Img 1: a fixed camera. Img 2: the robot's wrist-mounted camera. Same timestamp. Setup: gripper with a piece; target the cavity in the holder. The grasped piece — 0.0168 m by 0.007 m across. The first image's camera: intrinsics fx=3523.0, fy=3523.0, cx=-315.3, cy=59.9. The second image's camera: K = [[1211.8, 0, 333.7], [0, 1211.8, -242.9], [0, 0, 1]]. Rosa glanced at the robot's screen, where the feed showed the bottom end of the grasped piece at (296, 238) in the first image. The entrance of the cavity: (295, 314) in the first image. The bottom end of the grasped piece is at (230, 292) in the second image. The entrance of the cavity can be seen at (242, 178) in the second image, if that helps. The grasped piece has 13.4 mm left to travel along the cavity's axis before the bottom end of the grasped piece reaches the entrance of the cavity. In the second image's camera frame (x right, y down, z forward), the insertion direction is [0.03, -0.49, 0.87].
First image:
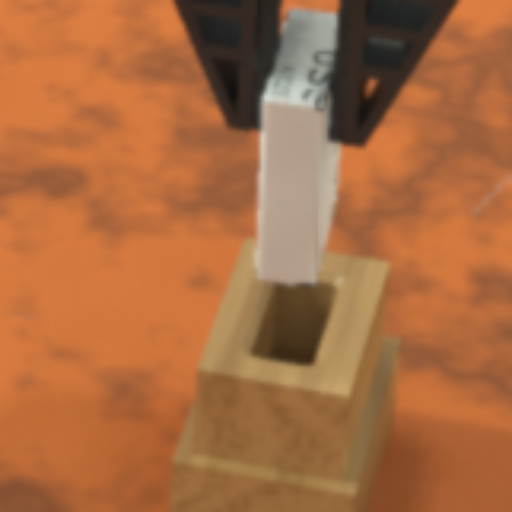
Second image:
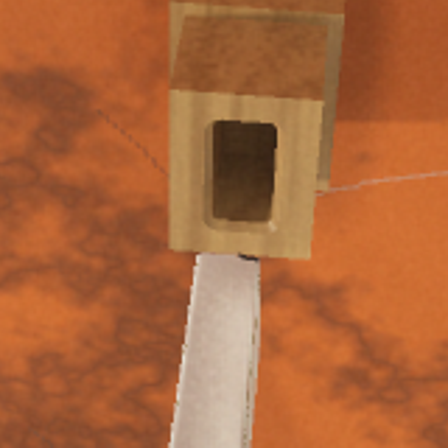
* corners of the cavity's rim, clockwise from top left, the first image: (278, 268), (340, 278), (313, 363), (248, 351)
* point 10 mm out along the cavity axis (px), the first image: (300, 247)
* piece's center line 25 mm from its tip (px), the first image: (305, 74)
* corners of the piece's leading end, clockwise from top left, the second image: (201, 251), (255, 254), (256, 330), (206, 327)
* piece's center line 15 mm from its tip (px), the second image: (214, 430)
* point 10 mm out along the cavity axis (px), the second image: (234, 248)
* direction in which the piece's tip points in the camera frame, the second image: [0.04, -0.59, 0.81]
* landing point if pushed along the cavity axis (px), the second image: (242, 196)
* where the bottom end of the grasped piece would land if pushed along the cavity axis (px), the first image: (290, 330)

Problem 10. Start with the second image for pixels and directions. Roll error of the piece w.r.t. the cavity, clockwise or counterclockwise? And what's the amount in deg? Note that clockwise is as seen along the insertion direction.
counterclockwise, 2 degrees

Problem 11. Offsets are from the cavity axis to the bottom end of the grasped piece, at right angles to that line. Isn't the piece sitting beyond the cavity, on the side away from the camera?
Yes

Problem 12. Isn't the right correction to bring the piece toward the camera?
Yes

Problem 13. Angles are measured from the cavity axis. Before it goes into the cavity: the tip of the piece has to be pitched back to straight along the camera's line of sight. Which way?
Away from the lens

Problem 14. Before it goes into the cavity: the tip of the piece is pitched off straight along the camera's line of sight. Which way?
Toward the lens

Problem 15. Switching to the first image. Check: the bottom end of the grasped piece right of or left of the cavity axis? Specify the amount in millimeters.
0 mm
